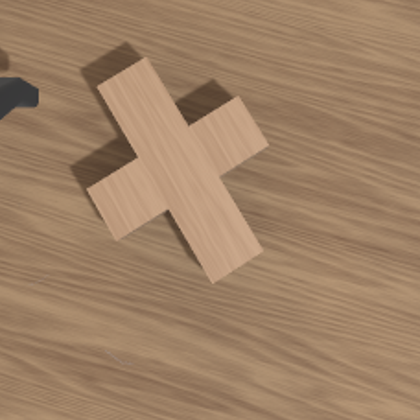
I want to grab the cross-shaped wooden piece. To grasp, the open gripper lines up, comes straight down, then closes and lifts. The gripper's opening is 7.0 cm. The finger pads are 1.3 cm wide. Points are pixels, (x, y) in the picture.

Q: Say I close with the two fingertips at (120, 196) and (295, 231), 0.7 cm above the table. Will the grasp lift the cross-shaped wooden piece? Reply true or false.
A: false
